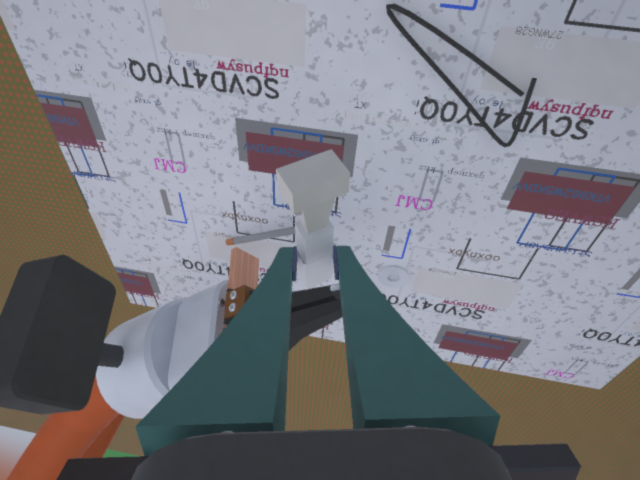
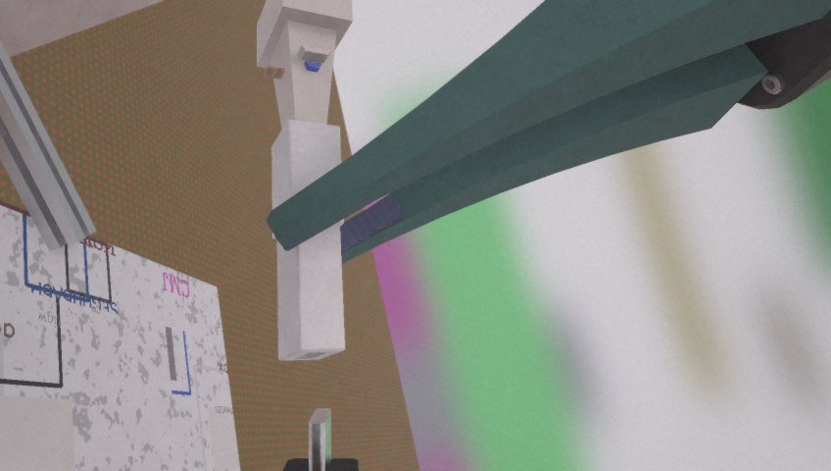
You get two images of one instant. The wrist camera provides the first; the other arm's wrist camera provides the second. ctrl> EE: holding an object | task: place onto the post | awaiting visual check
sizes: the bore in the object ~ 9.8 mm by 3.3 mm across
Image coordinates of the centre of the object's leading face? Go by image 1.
[315, 278]
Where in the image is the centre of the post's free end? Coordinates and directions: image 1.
[339, 286]
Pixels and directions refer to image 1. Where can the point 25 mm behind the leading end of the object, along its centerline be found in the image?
[314, 247]
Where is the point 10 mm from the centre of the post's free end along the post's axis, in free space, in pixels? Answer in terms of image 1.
[334, 278]
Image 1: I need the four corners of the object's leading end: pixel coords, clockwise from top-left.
[298, 277], [324, 266], [332, 278], [305, 290]
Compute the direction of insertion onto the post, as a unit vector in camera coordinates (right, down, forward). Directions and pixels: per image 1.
[0.29, 0.50, 0.81]
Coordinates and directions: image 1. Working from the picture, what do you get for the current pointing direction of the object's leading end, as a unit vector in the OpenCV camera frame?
[0.00, 0.59, 0.81]
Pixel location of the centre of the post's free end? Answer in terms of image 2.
[320, 415]
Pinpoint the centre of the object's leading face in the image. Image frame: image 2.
[310, 355]
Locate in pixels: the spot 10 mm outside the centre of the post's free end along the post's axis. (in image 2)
[319, 361]
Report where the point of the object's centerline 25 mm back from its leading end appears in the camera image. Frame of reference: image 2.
[306, 215]
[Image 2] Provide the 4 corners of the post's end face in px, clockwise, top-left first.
[315, 408], [331, 408], [324, 423], [307, 423]
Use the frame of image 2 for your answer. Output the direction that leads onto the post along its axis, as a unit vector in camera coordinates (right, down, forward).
[0.00, 1.00, 0.02]
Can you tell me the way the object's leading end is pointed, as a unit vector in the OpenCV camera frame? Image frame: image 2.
[0.07, 0.96, -0.27]
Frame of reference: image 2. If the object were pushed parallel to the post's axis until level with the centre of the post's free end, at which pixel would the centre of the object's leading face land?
[310, 430]
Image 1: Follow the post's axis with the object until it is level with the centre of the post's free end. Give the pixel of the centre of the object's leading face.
[323, 288]
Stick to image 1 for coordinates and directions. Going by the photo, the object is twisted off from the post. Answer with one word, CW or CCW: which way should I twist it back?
CW
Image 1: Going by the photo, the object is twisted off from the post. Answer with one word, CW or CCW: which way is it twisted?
CCW
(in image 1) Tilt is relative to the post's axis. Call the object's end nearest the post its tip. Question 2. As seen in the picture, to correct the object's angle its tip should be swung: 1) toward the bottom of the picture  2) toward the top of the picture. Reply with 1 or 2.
2
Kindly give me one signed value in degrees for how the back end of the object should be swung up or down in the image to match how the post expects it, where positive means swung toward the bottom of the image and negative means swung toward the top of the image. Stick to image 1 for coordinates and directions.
+5°
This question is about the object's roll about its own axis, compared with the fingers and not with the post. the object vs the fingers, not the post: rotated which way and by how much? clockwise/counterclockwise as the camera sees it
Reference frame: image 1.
counterclockwise, 26°
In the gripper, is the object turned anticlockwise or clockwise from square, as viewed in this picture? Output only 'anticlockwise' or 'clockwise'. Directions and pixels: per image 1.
anticlockwise
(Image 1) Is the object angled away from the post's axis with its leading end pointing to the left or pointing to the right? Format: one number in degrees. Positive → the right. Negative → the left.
-17
